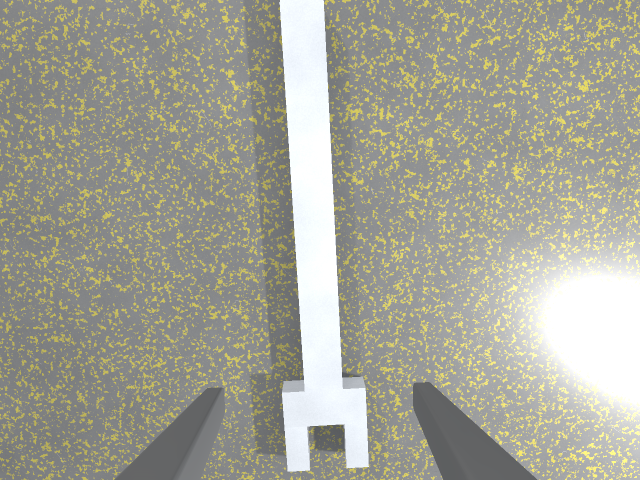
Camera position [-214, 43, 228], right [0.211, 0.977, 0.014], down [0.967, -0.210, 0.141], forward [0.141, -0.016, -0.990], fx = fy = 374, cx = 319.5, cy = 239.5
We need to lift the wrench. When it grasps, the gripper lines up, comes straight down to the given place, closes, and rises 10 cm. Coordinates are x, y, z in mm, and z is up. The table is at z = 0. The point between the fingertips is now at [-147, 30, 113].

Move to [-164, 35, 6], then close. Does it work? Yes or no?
Yes

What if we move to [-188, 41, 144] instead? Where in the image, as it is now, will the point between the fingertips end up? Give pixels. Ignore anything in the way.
[331, 301]

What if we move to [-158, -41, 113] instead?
[100, 411]
